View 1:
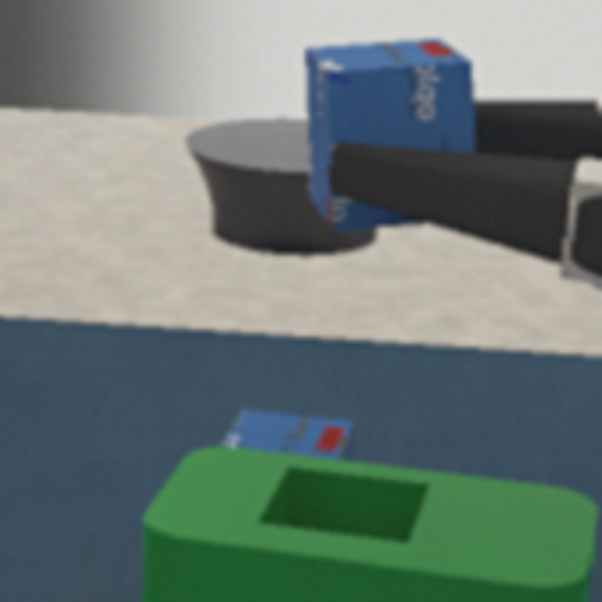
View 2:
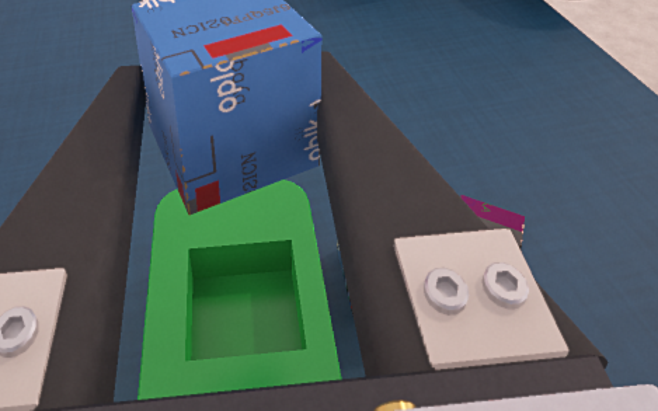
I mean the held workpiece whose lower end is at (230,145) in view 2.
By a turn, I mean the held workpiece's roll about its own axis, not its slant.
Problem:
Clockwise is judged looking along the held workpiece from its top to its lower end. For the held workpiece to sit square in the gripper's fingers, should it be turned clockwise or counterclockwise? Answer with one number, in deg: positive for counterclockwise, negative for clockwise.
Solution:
-20
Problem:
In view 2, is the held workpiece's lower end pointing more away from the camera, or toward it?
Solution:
away
